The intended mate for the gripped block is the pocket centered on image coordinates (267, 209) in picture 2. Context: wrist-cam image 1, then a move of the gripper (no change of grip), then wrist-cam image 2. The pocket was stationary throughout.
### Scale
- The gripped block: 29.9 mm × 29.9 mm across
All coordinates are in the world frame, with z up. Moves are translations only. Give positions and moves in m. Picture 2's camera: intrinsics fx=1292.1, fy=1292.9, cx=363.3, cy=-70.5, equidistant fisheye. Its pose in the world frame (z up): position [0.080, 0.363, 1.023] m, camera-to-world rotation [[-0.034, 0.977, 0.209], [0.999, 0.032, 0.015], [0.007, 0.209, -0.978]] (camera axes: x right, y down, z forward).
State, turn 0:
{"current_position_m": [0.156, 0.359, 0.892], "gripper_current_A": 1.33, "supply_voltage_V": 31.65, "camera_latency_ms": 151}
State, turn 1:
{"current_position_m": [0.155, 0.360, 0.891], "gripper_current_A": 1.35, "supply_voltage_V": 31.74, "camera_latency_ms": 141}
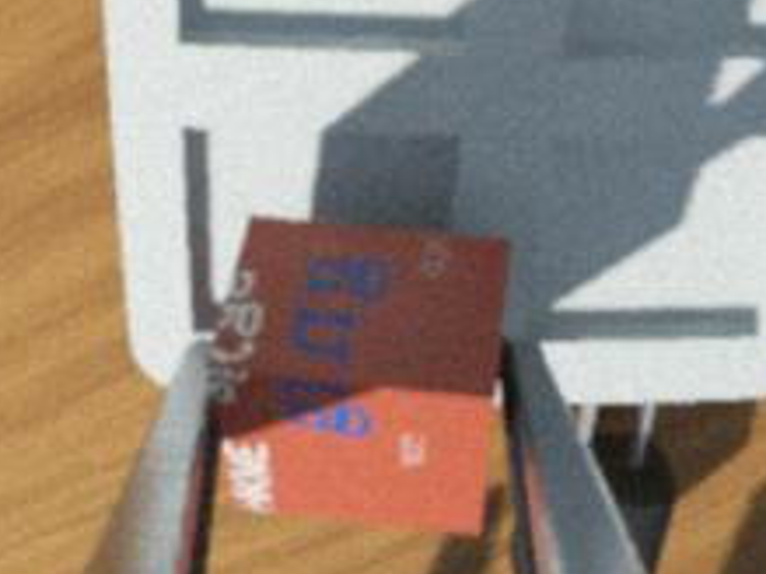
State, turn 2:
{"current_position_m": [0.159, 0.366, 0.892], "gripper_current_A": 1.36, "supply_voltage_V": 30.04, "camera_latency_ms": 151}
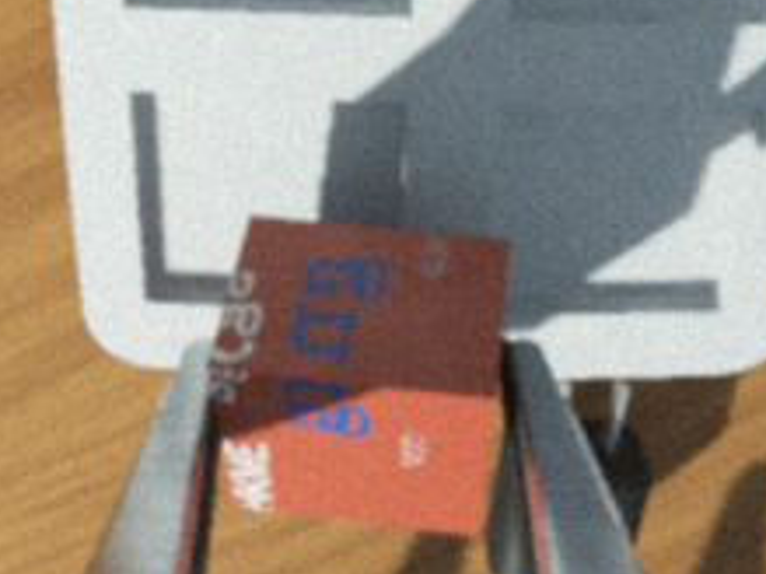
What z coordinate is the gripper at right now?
0.892 m

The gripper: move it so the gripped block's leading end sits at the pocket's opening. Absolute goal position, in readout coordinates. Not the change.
[0.148, 0.352, 0.888]

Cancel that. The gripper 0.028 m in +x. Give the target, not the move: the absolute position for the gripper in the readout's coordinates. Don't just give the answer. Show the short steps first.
Now at [0.159, 0.366, 0.892]
Move by [0.028, 0.000, 0.000]
x: 0.159 + 0.028 = 0.187
y: 0.366 + 0.000 = 0.366
z: 0.892 + 0.000 = 0.892
Final answer: [0.187, 0.366, 0.892]
